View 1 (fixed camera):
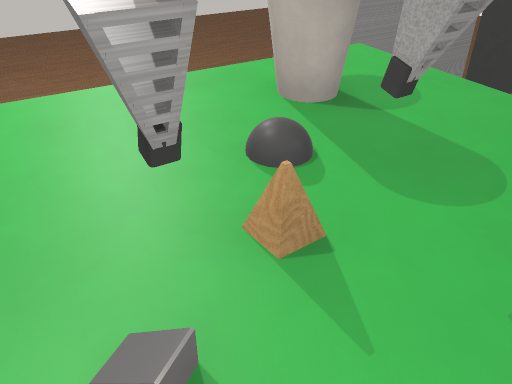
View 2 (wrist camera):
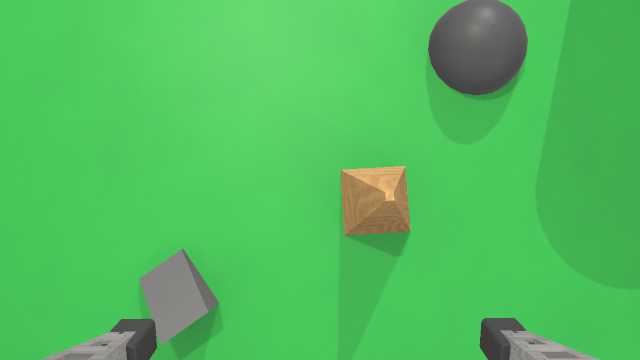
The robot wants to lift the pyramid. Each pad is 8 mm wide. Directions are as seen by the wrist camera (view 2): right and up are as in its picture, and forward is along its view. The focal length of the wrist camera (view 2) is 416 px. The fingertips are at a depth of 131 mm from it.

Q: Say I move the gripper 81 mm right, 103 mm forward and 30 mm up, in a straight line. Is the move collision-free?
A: No.

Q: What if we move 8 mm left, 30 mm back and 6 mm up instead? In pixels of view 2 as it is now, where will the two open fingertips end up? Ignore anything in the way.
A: (75, 356) and (494, 354)
